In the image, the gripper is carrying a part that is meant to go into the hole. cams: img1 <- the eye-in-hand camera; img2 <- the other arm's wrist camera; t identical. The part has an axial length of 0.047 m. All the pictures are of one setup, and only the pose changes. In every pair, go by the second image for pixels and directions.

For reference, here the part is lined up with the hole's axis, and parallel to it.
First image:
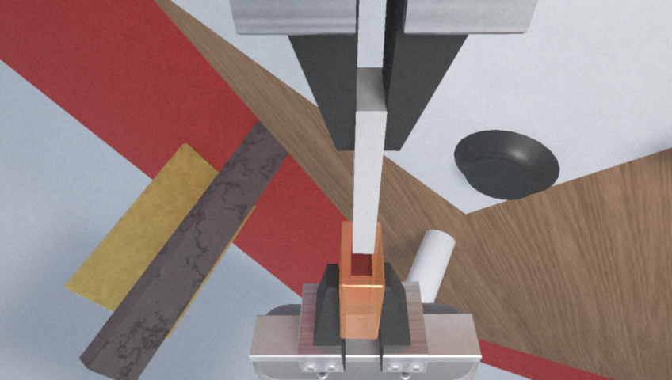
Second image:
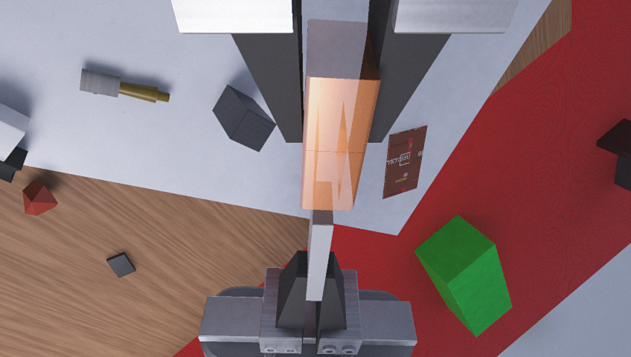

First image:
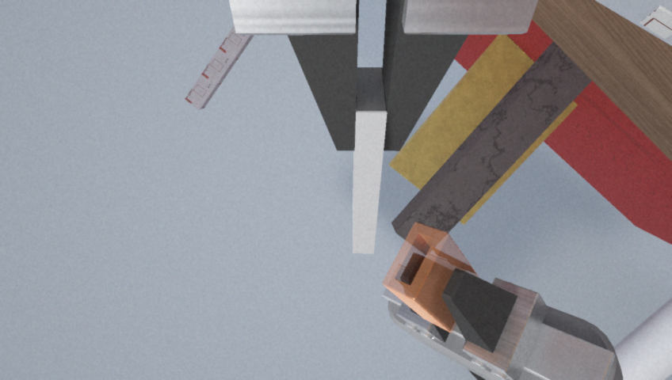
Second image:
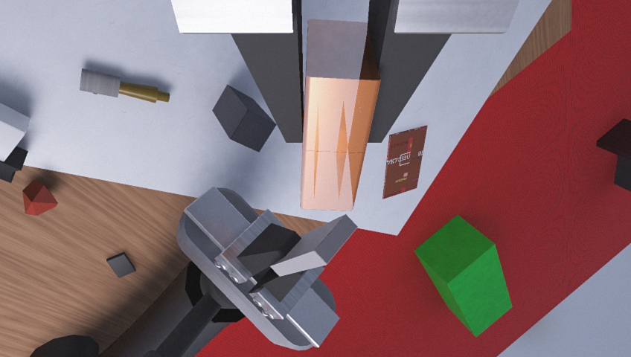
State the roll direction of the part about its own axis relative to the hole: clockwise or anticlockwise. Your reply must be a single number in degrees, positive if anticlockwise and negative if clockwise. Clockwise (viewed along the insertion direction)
36.3
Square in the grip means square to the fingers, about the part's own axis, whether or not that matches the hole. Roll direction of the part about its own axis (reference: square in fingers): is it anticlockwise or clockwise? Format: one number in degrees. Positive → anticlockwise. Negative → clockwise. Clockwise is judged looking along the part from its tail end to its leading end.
0.0
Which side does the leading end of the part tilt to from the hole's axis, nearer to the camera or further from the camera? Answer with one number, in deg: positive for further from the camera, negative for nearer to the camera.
-20.7
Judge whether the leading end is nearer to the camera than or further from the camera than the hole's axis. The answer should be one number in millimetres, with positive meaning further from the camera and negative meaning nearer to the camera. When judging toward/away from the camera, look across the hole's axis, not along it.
-2.8

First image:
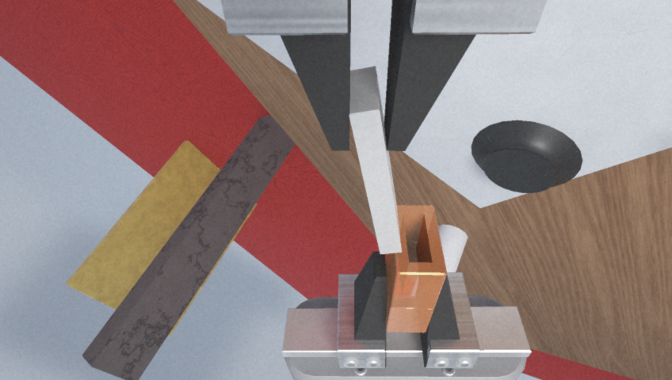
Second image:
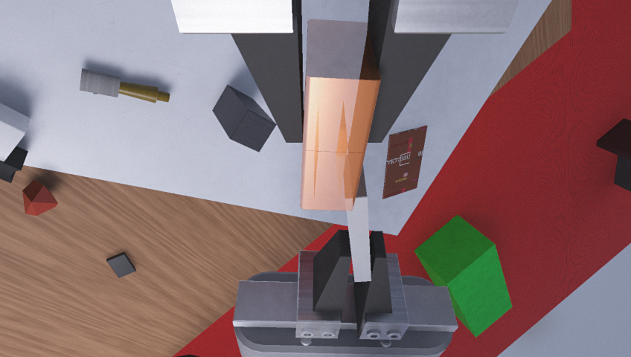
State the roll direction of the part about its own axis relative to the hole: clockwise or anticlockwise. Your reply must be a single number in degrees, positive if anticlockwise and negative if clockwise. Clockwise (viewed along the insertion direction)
0.0
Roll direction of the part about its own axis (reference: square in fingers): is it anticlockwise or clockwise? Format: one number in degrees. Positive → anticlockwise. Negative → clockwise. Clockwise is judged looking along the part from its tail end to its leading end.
-0.1
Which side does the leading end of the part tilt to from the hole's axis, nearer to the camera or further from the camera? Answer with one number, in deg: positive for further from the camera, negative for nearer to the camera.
-2.5
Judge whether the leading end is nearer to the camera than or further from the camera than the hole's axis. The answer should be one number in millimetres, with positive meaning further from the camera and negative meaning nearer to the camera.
3.1

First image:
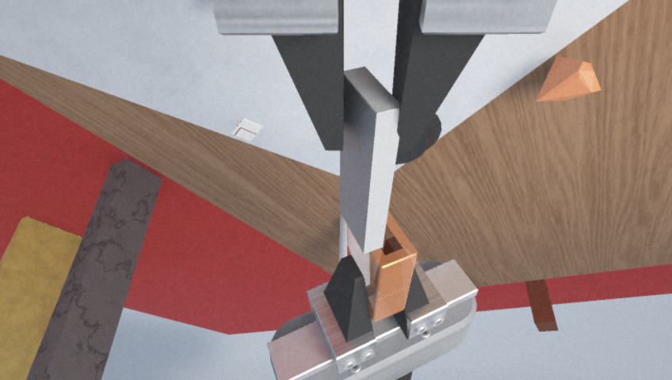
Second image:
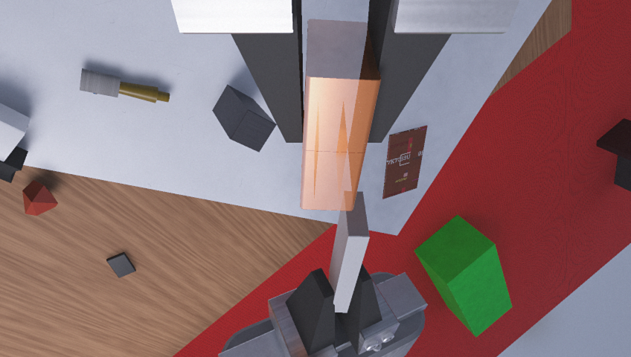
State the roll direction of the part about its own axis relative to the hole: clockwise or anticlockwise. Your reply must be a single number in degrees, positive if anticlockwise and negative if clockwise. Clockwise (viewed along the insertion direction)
-0.9
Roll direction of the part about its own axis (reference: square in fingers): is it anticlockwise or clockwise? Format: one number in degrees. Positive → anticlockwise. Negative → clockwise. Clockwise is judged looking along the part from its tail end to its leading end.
24.6
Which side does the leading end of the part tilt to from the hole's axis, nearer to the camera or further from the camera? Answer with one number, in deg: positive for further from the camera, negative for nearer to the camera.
1.0
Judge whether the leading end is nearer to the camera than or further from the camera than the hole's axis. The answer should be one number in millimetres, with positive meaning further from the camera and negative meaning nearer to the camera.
-1.9

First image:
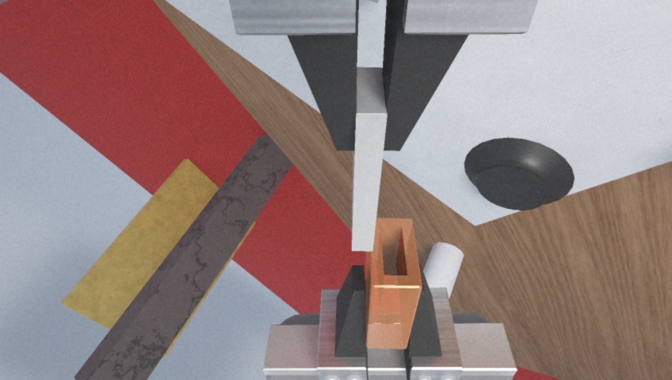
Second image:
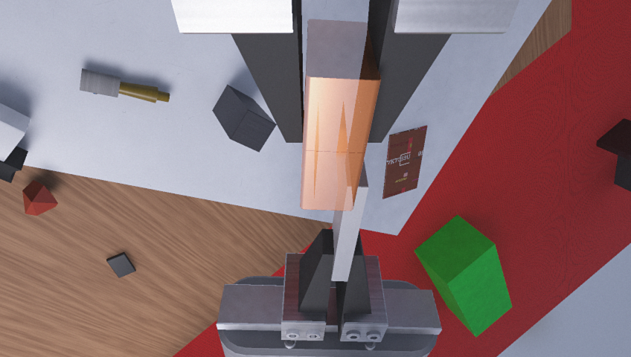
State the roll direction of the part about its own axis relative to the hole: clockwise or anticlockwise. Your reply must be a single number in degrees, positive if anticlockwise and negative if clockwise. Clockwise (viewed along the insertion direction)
0.0
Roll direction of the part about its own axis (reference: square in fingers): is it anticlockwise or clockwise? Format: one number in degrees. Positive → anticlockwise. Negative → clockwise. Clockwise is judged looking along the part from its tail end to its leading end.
0.0
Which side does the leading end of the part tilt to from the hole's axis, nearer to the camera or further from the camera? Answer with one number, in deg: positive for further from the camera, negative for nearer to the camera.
4.1
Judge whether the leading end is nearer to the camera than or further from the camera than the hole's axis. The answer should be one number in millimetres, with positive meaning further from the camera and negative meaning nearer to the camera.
7.7

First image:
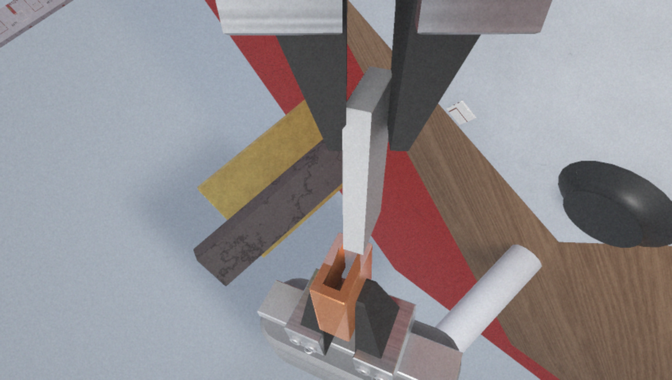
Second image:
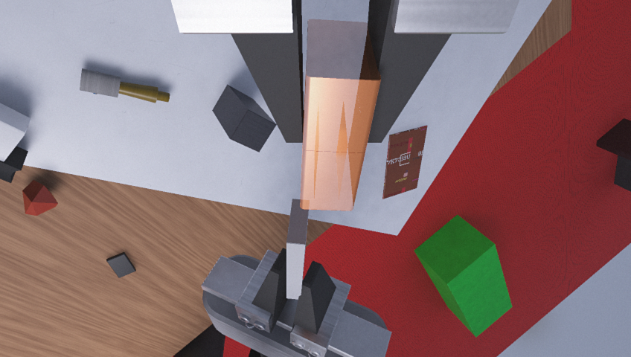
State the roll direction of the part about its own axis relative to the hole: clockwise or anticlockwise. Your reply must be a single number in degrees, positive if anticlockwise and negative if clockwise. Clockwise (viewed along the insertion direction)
3.7
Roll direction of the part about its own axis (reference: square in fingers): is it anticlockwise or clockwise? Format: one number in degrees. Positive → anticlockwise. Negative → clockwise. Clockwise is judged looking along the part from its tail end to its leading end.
-19.3
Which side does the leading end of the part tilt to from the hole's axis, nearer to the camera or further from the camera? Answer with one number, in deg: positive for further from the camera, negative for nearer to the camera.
-5.3
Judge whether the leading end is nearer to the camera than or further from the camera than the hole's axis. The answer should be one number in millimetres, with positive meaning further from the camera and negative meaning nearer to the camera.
1.9
